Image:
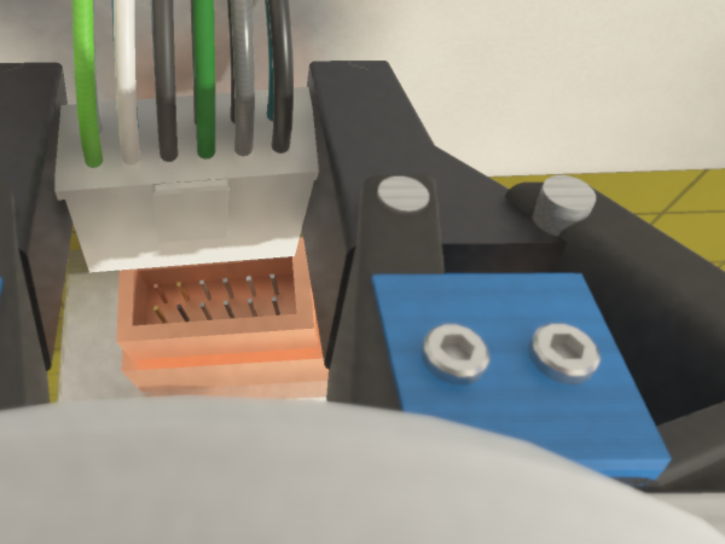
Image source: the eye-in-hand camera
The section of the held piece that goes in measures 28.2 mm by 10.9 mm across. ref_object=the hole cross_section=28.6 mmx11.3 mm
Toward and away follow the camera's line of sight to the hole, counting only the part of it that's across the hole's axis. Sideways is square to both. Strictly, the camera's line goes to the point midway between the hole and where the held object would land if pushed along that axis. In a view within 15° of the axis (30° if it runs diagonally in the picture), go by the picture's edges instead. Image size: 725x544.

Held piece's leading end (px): (189, 229)
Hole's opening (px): (212, 289)
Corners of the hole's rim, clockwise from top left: (133, 266), (291, 252), (296, 313), (132, 325)
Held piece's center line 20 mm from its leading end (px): (186, 156)
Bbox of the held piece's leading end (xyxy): [88, 187, 294, 273]
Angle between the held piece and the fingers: 72°
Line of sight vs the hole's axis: 23°
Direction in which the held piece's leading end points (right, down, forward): [0.02, 0.48, 0.88]
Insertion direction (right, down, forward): [0.19, 0.48, 0.86]
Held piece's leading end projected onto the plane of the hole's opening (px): (222, 302)
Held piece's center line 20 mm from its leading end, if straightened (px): (156, 156)

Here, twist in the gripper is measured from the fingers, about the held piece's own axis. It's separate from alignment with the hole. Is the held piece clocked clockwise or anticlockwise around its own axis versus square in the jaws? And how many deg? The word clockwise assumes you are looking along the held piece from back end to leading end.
Anticlockwise, 4°

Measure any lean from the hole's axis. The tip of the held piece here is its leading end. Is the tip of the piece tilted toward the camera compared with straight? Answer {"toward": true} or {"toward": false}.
{"toward": false}

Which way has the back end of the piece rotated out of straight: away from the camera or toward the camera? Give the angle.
Toward the camera, 4°

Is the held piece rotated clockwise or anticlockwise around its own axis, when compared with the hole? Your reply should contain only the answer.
Anticlockwise

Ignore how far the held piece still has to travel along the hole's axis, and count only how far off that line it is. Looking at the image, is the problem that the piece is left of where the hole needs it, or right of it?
It's right of it.

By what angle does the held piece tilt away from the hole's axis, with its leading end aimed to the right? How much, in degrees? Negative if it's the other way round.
-9

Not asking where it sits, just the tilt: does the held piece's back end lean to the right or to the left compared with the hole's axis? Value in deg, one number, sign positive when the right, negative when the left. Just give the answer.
9

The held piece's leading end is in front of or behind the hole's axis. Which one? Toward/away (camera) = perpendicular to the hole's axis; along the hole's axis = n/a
In front

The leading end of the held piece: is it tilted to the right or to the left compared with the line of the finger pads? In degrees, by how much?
Right, 1°
